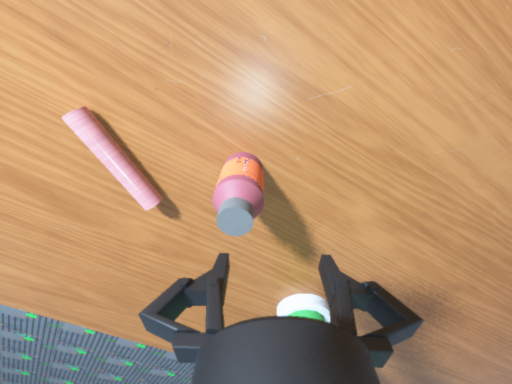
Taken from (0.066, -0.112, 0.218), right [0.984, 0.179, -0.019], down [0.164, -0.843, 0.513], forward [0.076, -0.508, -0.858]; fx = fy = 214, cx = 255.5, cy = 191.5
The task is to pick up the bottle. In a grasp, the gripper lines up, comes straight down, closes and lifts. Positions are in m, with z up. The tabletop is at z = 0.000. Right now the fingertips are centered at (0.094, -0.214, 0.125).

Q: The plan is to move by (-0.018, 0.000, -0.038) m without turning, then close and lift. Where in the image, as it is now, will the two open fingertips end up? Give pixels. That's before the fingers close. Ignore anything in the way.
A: (212, 218) and (285, 220)

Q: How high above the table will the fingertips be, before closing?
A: 0.088 m

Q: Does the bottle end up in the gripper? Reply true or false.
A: true

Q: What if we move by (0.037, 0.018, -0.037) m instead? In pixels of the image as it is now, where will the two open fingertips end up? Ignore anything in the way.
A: (287, 210) and (363, 211)

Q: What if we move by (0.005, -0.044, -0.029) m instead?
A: (233, 269) and (299, 270)

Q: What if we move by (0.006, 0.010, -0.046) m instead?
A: (245, 207) and (317, 208)

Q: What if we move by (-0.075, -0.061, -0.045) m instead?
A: (147, 255) and (207, 256)

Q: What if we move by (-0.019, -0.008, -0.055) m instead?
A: (214, 213) and (280, 214)

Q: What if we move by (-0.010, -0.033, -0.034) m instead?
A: (218, 252) and (285, 254)

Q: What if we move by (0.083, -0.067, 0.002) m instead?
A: (321, 333) and (392, 335)

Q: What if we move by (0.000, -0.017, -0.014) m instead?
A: (229, 261) and (307, 262)
